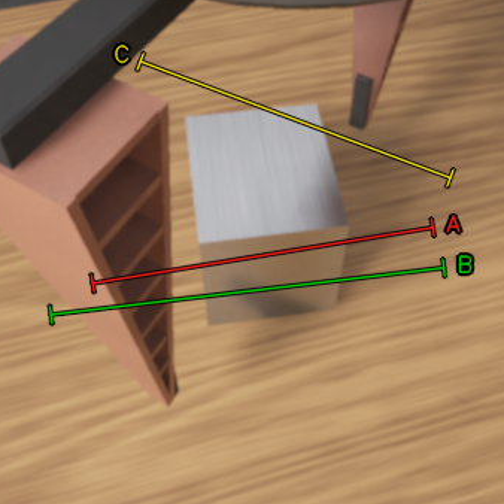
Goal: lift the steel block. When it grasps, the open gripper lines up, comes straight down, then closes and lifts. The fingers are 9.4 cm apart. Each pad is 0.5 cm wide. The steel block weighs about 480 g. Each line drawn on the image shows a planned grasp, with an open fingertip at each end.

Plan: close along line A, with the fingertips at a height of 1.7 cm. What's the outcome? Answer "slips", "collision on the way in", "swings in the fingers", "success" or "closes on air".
success
